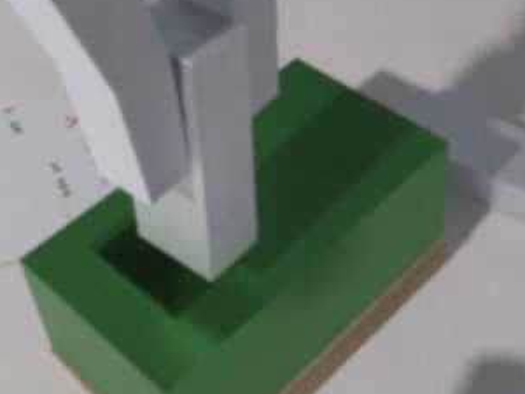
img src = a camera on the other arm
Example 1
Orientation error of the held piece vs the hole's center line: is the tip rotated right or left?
Left
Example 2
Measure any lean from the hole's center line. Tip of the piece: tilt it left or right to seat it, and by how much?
Right by 3°
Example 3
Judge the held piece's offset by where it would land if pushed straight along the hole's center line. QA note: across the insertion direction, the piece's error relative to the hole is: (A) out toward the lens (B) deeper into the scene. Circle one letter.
A
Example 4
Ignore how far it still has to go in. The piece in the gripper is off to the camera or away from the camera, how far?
To the camera, 6.8 mm.
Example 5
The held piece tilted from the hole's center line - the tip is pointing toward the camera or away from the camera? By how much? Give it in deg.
Toward, 2°
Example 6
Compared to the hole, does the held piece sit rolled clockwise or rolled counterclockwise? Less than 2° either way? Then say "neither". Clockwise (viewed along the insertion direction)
Counterclockwise
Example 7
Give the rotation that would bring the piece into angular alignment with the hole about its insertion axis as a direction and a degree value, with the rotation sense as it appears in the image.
clockwise 5 deg
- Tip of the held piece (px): [197, 238]
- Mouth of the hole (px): [169, 249]
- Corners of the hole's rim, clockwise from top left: [96, 245], [164, 193], [245, 253], [175, 312]
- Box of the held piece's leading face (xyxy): [139, 197, 256, 282]
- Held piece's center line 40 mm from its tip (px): [179, 62]
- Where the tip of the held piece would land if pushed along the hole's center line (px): [203, 270]
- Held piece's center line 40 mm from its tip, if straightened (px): [167, 70]
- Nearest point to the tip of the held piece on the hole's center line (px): [162, 217]
